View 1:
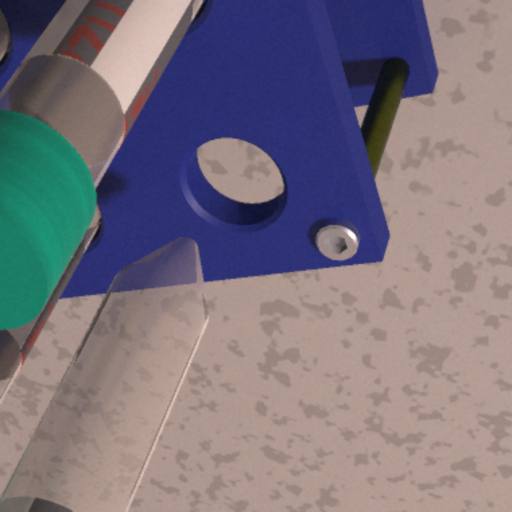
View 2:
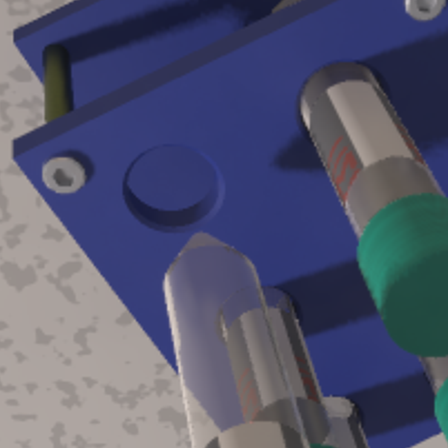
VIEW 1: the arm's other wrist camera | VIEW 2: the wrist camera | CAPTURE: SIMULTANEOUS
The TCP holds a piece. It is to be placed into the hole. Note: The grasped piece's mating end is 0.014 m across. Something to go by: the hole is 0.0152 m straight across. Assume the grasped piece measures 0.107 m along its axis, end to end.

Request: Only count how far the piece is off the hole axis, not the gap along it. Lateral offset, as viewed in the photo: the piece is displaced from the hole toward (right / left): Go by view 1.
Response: Left
